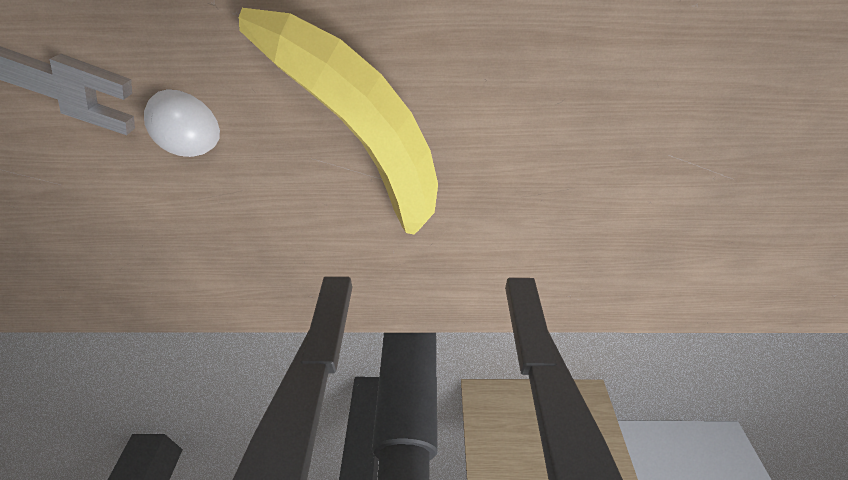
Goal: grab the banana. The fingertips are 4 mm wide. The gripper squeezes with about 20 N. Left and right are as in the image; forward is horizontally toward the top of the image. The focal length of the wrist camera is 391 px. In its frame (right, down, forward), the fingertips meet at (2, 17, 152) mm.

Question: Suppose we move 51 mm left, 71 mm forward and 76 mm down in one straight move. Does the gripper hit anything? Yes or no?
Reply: No

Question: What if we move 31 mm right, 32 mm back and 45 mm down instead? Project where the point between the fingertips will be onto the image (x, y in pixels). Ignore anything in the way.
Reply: (486, 257)

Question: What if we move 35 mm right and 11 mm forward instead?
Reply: (523, 262)
